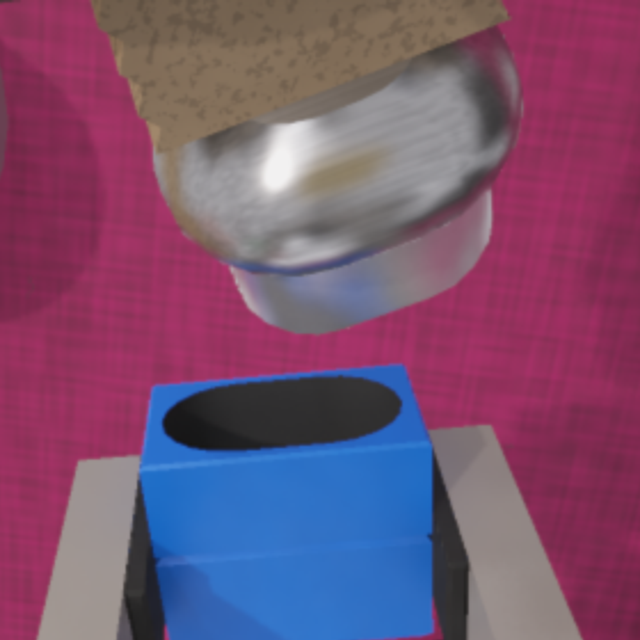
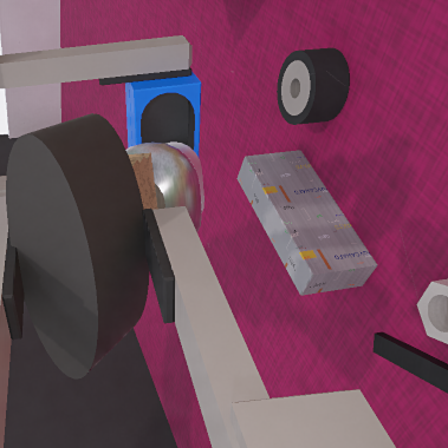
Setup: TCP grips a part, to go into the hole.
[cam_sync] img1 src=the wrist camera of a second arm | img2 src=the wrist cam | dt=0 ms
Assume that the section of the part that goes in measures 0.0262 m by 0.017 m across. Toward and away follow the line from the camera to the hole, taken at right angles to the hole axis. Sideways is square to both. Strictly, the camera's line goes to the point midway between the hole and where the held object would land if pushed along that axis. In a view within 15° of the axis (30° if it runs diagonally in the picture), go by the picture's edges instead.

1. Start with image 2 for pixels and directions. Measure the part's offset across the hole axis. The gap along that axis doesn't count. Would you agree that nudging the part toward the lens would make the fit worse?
No

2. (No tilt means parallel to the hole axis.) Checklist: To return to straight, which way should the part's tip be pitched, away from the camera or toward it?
The tip should be pitched 24° toward the camera.

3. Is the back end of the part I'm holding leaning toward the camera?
Yes.

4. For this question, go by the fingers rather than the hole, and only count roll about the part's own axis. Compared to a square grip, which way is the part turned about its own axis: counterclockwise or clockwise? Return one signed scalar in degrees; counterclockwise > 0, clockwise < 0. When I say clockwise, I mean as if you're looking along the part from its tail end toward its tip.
+4

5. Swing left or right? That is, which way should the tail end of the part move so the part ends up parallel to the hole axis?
right

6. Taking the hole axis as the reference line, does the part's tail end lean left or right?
left

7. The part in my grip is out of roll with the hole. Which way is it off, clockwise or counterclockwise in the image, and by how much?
Counterclockwise, by 8°.

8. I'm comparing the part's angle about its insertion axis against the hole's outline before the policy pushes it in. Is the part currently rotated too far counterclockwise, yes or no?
Yes.

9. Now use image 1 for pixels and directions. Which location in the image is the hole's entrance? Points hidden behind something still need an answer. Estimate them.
(281, 411)

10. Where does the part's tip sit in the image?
(363, 251)

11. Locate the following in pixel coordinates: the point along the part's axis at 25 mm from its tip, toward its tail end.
(316, 53)

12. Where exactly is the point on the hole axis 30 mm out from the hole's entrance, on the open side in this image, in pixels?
(256, 121)

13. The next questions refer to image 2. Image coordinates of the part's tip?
(177, 184)

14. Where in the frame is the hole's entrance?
(167, 134)

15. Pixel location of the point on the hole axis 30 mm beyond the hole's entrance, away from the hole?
(187, 173)

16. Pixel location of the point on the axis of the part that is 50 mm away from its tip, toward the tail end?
(97, 237)

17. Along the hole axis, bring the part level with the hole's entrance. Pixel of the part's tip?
(168, 162)

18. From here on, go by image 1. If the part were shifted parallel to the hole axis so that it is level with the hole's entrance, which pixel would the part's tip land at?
(369, 403)
